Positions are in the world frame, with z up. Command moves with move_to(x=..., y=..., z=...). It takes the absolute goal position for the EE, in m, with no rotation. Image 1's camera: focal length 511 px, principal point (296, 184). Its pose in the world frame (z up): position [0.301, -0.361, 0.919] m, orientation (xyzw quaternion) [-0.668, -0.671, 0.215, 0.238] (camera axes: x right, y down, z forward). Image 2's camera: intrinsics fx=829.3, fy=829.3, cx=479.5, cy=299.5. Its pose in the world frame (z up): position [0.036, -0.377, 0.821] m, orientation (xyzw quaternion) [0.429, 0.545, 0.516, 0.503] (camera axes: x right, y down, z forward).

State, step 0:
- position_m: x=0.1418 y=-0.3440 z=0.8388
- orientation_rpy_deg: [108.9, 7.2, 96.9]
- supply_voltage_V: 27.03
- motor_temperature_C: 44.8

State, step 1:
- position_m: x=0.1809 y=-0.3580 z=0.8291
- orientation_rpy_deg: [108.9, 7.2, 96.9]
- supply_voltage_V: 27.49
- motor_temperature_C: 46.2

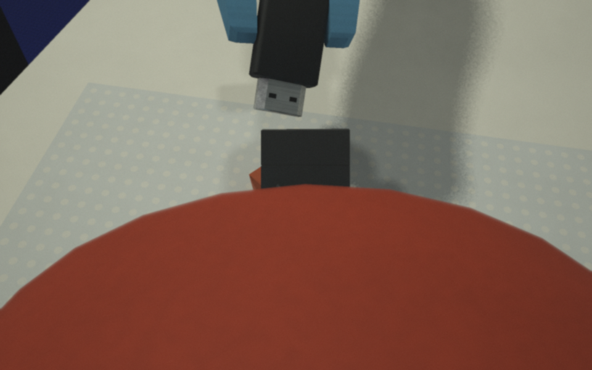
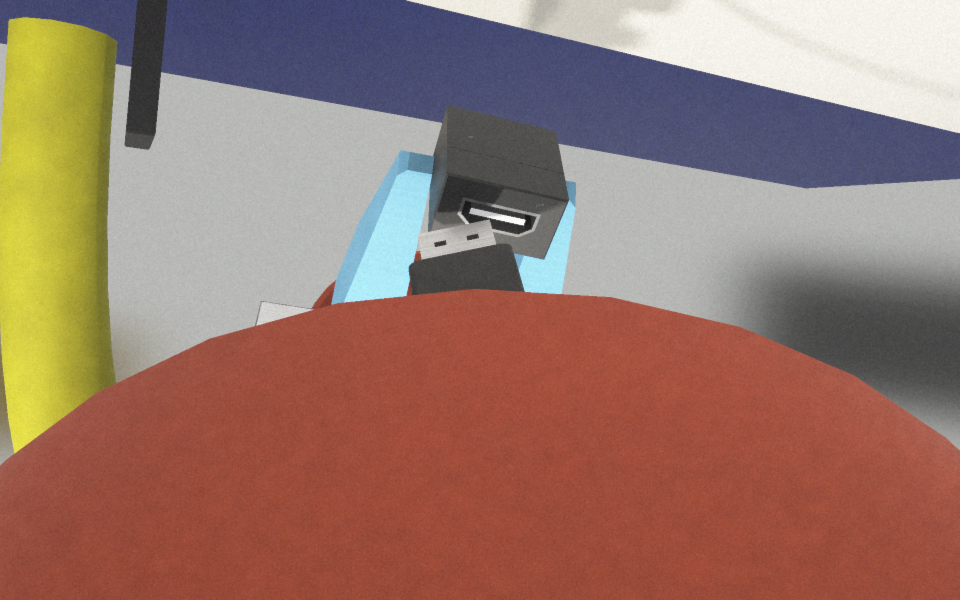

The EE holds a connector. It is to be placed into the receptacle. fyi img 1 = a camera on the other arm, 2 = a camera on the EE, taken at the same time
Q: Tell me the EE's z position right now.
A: 0.8291

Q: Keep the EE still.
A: move_to(x=0.1809, y=-0.3580, z=0.8291)
